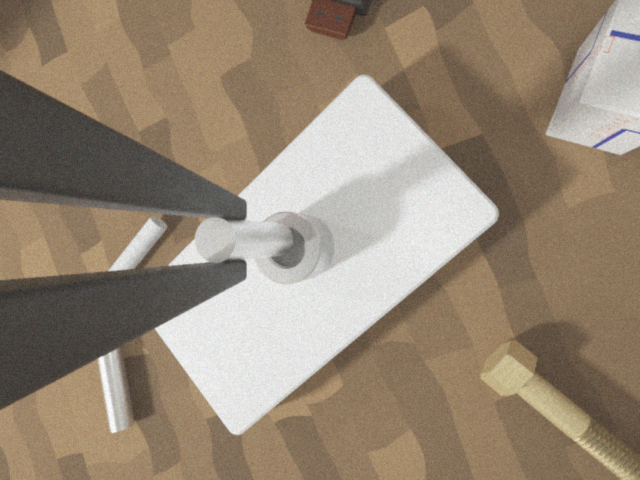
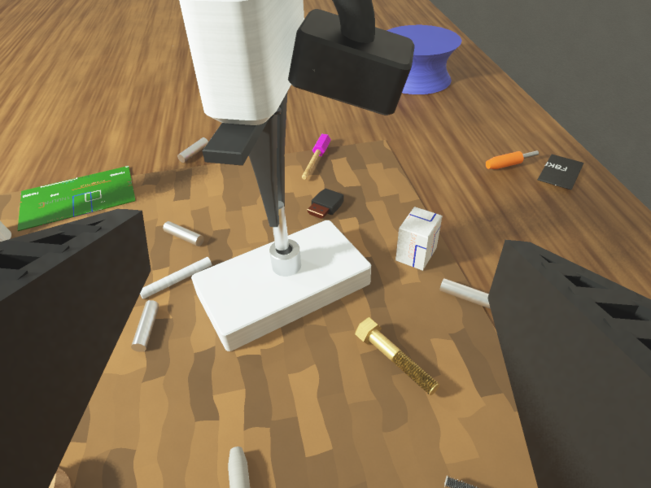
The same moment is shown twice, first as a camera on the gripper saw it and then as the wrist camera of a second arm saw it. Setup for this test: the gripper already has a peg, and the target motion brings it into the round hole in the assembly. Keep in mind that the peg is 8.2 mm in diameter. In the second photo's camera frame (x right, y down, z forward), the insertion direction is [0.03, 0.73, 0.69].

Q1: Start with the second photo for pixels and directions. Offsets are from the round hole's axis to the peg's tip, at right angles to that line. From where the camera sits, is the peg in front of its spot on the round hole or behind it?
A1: behind

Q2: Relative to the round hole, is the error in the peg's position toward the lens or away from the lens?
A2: Away from the lens

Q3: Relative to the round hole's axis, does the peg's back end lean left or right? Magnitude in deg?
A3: 0°
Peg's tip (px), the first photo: (277, 239)
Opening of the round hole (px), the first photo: (285, 247)
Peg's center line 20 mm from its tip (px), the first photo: (242, 239)
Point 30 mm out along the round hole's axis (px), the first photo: (229, 250)
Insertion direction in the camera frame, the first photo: [0.26, 0.00, 0.97]
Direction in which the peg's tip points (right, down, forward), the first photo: [0.26, 0.00, 0.96]
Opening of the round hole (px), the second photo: (284, 248)
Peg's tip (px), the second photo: (282, 245)
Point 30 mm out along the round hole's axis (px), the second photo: (279, 210)
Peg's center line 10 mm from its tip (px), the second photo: (280, 233)
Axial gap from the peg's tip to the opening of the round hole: 0.2 mm
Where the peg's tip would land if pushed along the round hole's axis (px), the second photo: (282, 245)
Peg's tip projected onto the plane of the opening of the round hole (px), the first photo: (278, 239)

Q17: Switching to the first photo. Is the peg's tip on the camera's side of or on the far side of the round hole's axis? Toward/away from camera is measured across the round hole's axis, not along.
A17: Far side

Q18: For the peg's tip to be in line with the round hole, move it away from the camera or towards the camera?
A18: Towards
